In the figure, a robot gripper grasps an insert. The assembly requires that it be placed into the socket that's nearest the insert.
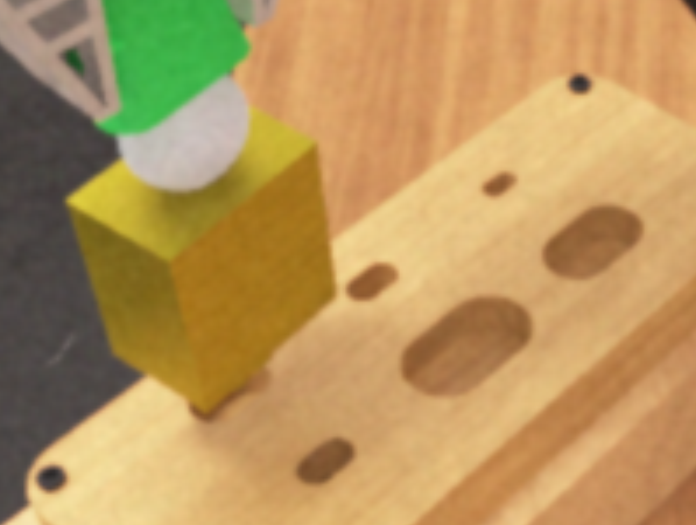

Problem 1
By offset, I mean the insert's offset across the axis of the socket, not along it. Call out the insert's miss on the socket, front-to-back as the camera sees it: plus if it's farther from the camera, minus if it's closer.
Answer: -6.2 mm

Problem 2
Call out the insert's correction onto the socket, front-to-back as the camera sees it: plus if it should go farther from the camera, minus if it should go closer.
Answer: +6.2 mm

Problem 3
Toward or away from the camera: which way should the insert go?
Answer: Away from the camera

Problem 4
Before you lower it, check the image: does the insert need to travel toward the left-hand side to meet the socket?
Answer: Yes
